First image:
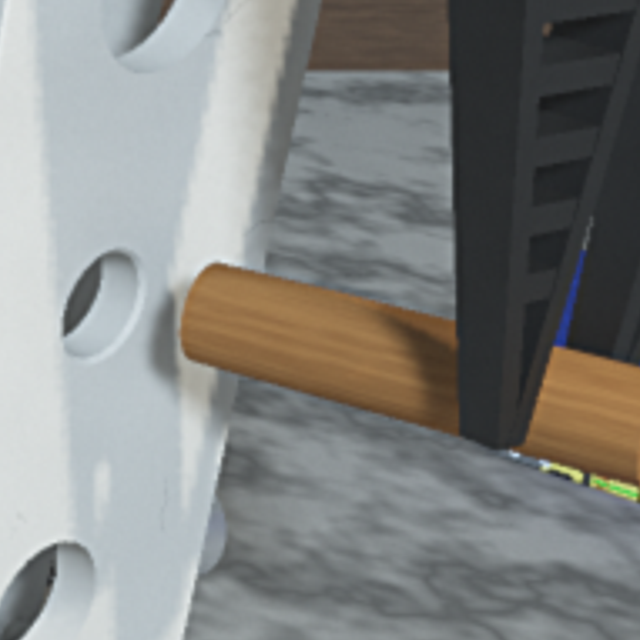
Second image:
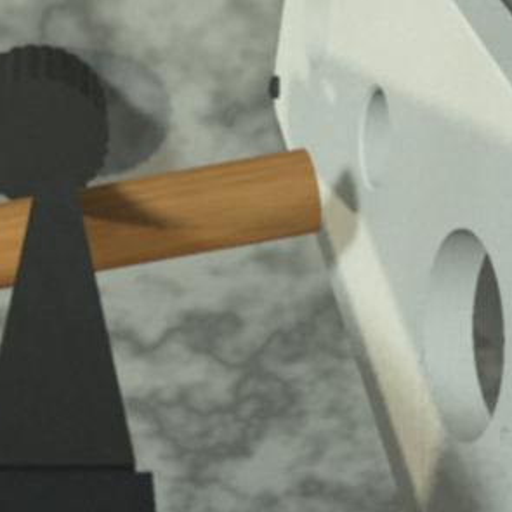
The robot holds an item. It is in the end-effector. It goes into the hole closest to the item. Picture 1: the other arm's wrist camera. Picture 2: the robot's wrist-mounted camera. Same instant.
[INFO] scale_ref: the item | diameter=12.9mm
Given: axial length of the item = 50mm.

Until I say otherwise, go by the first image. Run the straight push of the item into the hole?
Not yet. Swing the item's tail end 8° toward the bottom of the picture and 7° nearer to the camera, pivoting on its tip. Move the item 4.4 mm toward the bottom of the picture and 7.1 mm nearer to the camera. Then slide it straight in.
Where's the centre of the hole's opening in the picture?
(104, 306)
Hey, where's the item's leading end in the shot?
(206, 311)
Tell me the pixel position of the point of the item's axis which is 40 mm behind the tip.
(556, 405)
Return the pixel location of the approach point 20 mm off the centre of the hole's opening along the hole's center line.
(246, 367)
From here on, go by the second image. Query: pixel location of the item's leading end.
(309, 190)
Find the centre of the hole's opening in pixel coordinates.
(373, 138)
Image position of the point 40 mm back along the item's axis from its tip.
(47, 237)
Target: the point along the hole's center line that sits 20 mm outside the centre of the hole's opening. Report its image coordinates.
(236, 138)
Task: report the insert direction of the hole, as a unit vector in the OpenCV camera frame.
[1.00, 0.00, 0.00]
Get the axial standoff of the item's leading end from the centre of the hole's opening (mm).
8.3 mm
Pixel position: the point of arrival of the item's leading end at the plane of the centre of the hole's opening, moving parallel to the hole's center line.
(365, 190)
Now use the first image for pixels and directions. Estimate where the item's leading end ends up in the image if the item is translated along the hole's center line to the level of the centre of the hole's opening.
(148, 287)
